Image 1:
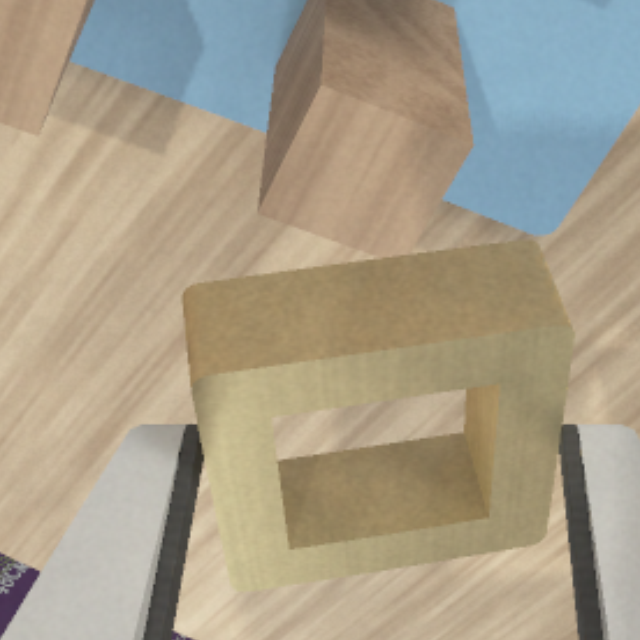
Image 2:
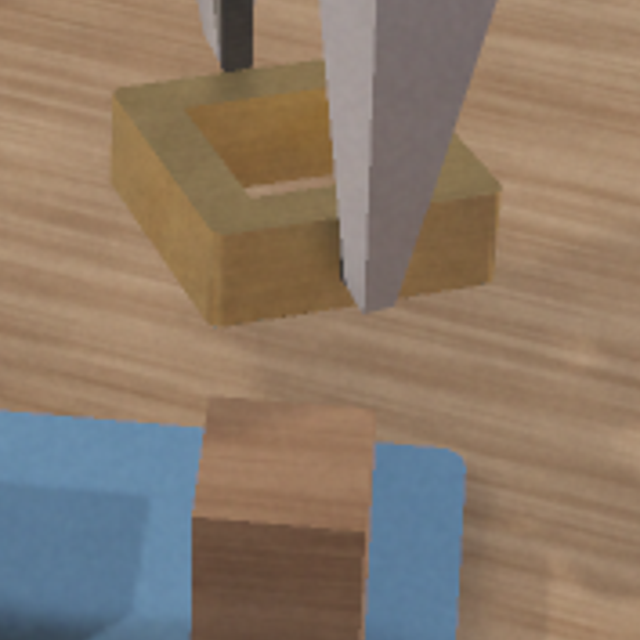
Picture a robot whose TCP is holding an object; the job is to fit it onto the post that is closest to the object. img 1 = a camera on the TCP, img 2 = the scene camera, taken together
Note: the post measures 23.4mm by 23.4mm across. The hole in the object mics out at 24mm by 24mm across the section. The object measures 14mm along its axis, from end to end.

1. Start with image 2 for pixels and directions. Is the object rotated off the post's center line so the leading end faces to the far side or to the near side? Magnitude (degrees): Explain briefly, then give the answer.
If it were straight, the object would be seen about 49° from end-on
It's seen about 59° from end-on
Its back end leans 59 - 49 = 10° to the far side, so its leading end points to the near side
=> near side, 10 degrees
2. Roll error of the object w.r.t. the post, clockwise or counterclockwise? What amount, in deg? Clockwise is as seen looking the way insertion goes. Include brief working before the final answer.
Across its leading end, its midline runs from (156, 251) to (435, 208)
Matched to the post, that would run from (147, 216) to (448, 243)
So it's rolled about 26° counterclockwise
=> counterclockwise, 26 degrees
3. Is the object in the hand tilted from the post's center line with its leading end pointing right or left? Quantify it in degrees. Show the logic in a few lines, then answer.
Leading end at (297, 229)
10 mm back along its center line: (301, 163)
If it were straight, that would be at (299, 171)
The difference has a component of 2.2 px right
At about 7.79 px/mm, that's 2.2 / 7.79 = 0.3 mm
Its back end leans asin(0.3 / 10) = 2° that way, so its leading end points left
=> left, 2 degrees
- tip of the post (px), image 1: (363, 179)
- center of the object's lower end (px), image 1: (367, 382)
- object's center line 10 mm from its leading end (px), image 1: (382, 447)
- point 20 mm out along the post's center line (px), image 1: (363, 263)
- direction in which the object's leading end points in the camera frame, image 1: [-0.20, -0.72, 0.67]
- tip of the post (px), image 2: (285, 462)
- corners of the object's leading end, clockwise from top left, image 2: (105, 178), (376, 138), (498, 284), (210, 330)
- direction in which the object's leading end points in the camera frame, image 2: [-0.02, 0.90, 0.44]
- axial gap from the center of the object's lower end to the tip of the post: 41.9 mm
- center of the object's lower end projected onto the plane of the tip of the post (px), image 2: (290, 459)
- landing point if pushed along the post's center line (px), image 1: (365, 184)
